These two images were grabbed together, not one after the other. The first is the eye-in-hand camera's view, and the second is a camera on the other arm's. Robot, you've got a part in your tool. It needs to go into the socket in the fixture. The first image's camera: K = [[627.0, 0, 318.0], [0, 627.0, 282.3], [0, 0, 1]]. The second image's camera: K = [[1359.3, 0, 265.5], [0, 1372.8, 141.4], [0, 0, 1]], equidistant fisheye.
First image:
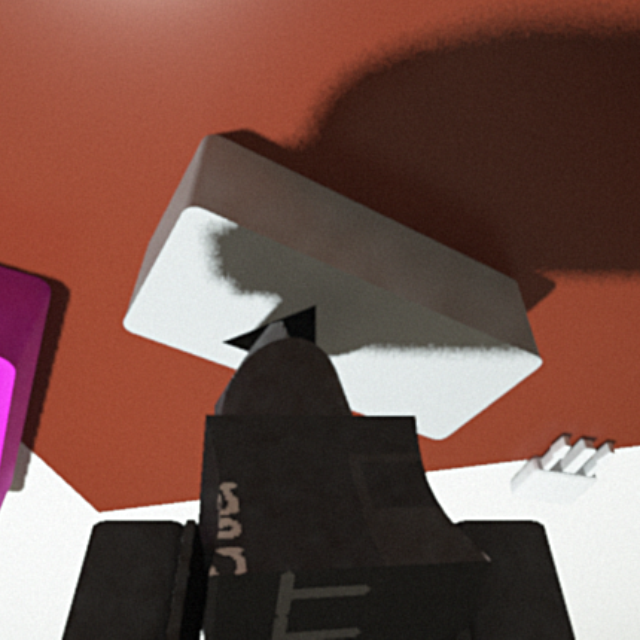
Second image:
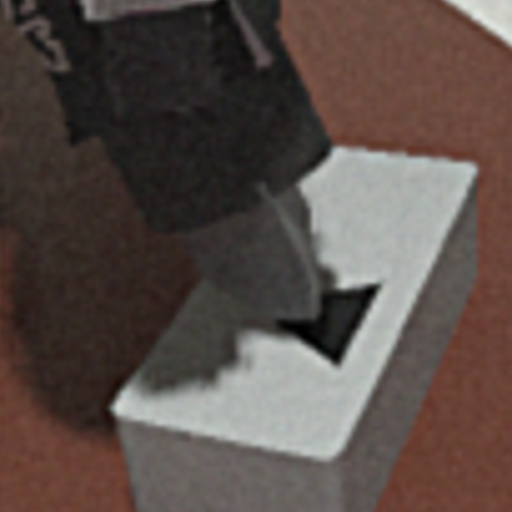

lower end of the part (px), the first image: x=267, y=348
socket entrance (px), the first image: x=284, y=342
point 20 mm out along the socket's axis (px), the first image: x=280, y=412
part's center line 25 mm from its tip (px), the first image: x=280, y=414
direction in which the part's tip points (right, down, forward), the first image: [-0.18, -0.42, 0.89]
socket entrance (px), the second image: x=323, y=317
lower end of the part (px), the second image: x=301, y=308
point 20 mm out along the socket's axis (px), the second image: x=315, y=228
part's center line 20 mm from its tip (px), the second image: x=255, y=217
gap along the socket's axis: 0.54 cm
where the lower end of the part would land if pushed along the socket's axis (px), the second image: x=303, y=332
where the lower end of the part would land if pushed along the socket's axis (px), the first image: x=269, y=330
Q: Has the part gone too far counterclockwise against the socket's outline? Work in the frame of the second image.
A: Yes
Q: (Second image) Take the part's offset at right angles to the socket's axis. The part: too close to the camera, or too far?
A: Too close
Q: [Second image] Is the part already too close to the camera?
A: Yes
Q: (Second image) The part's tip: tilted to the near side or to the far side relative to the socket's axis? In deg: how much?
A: 9° to the near side
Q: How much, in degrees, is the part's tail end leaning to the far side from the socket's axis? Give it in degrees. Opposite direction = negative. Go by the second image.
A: 9
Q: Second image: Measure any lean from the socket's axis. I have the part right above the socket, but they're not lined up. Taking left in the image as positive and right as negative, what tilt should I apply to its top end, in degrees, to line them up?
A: -19°
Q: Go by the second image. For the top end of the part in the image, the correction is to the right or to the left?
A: right
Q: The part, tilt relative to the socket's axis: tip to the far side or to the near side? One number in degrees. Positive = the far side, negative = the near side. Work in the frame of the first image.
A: 19
